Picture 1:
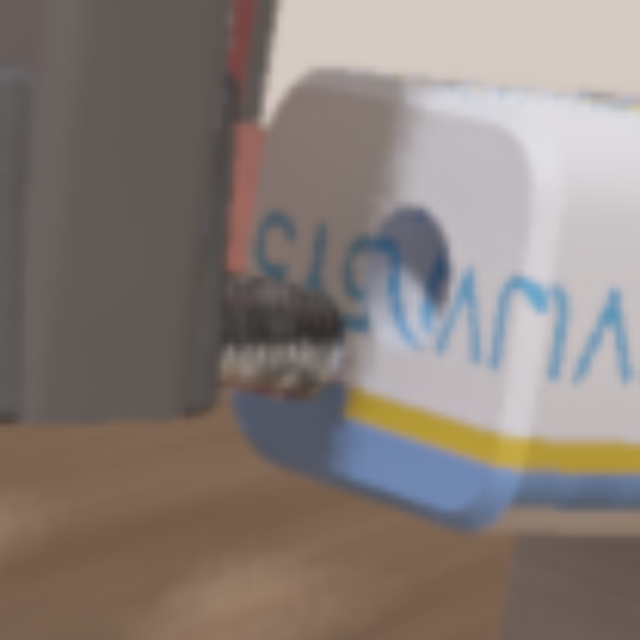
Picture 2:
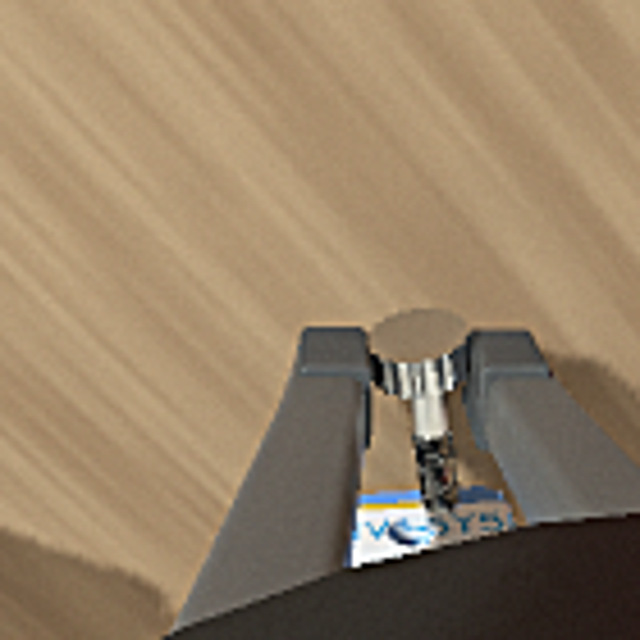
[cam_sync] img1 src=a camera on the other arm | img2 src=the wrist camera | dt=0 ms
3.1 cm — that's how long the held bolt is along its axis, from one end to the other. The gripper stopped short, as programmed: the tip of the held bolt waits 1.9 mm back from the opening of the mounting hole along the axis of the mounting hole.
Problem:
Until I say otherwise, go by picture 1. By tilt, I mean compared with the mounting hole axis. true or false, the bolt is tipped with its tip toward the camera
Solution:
false
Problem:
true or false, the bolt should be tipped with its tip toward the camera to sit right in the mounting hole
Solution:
true
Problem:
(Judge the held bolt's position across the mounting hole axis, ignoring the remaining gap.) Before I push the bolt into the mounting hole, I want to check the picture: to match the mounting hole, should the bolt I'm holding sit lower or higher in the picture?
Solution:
higher
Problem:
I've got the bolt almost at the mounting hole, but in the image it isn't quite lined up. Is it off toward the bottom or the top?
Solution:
bottom
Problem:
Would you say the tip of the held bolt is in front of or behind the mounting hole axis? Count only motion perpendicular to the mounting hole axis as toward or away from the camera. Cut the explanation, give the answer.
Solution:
Behind
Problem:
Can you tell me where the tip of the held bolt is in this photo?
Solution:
[309, 344]
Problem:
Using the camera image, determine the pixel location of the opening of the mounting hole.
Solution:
[406, 277]
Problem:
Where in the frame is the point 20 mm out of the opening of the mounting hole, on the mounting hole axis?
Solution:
[73, 253]
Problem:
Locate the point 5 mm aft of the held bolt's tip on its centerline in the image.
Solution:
[237, 331]
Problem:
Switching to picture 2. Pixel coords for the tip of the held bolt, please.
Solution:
[441, 501]
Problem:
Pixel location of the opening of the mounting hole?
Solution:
[411, 531]
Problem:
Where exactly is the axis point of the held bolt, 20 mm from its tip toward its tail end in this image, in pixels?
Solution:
[426, 396]
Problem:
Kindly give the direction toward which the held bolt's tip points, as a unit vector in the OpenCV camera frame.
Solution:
[0.18, 0.84, 0.51]
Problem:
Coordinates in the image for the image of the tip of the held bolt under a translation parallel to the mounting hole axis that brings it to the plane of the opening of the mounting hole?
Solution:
[442, 512]
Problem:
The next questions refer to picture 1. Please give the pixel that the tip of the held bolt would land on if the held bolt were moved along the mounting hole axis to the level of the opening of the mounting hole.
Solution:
[338, 346]
